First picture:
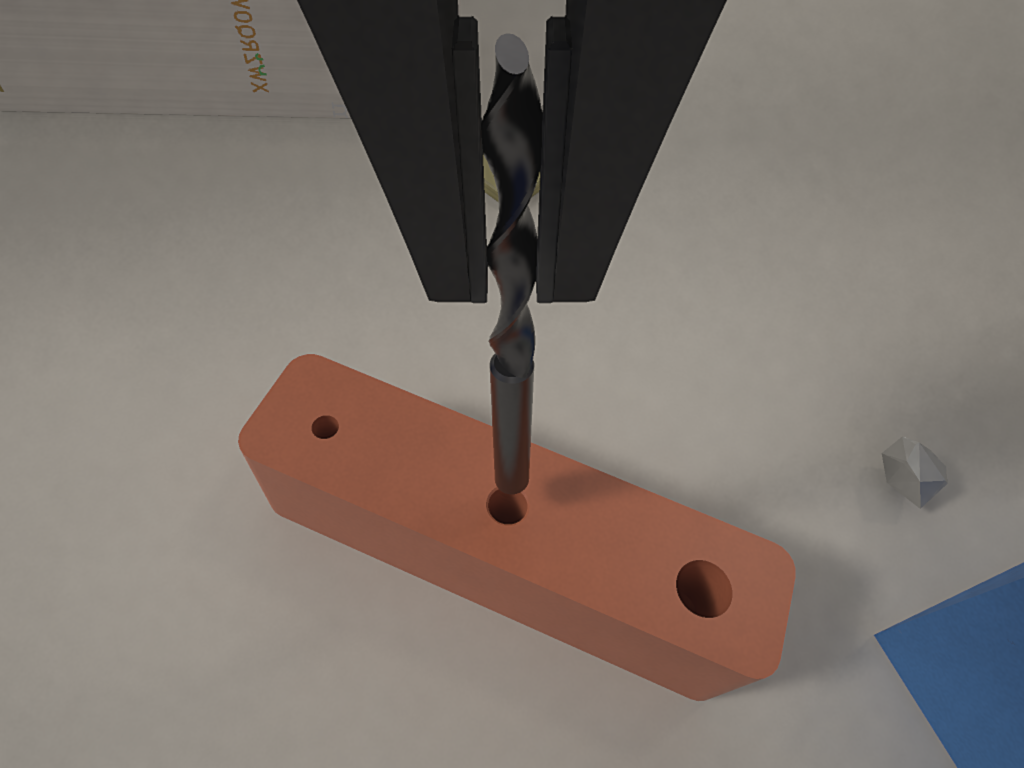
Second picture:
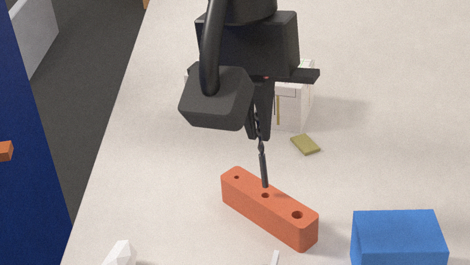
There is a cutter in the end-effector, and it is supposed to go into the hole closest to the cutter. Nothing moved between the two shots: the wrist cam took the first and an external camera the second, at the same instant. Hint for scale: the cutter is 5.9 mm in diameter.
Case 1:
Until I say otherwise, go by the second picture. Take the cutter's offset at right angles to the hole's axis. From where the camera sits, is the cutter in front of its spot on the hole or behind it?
behind
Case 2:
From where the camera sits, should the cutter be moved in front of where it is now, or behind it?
in front
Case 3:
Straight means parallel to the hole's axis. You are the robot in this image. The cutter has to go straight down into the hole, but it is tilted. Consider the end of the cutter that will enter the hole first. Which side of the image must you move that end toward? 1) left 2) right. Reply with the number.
1
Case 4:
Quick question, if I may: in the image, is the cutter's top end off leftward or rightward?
It is off 4.1° leftward.
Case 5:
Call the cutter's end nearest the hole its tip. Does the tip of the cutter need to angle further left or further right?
Further left
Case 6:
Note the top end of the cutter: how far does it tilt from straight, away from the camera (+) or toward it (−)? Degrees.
4.9°
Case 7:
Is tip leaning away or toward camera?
toward
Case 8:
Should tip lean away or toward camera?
away
